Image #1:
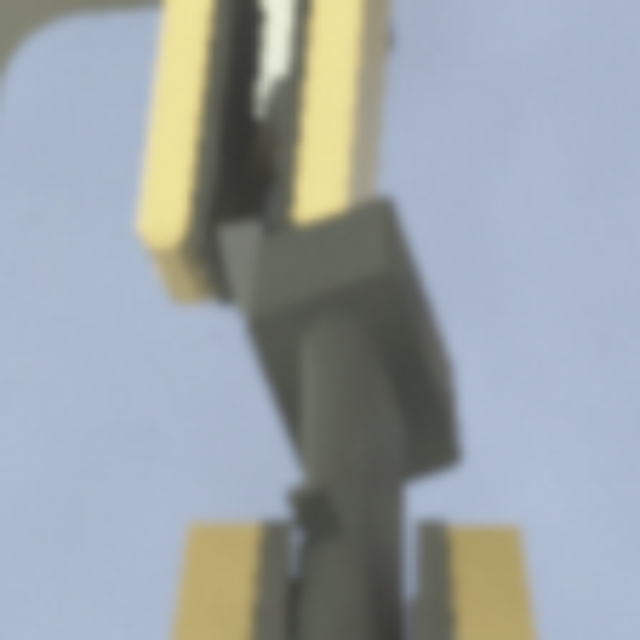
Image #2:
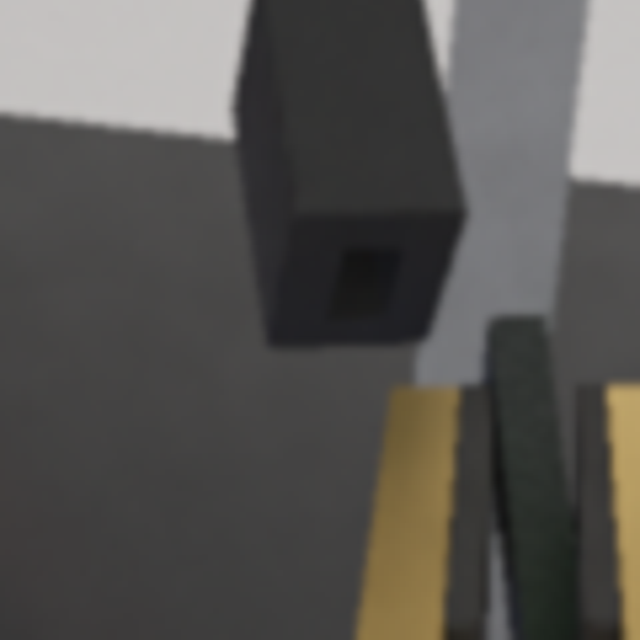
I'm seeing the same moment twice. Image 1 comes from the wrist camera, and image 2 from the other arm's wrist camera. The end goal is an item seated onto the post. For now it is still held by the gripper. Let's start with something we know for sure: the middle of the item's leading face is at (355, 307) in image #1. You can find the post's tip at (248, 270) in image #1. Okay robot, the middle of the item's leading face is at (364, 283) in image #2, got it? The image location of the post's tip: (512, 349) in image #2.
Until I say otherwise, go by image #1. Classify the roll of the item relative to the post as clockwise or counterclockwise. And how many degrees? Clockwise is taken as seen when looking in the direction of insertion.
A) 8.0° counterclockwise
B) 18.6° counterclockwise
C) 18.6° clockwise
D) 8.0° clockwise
A

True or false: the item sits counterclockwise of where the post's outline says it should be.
True.

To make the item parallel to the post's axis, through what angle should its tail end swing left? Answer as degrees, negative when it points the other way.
3.3

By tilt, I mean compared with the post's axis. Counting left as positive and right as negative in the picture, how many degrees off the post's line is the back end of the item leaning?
-3.3°

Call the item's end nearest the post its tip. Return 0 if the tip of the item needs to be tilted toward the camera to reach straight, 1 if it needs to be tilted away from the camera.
0

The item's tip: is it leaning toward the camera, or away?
away
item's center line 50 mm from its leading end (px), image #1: (354, 523)
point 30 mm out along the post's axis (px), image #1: (209, 390)
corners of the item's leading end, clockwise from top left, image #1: (251, 240), (390, 190), (456, 373), (321, 420)
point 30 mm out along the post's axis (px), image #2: (473, 29)
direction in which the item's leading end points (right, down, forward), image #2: [0.18, 0.86, -0.48]
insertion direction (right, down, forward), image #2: [0.10, 0.86, -0.50]
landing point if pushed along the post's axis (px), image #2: (372, 375)
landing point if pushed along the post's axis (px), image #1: (361, 277)

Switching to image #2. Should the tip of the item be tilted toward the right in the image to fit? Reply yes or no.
no
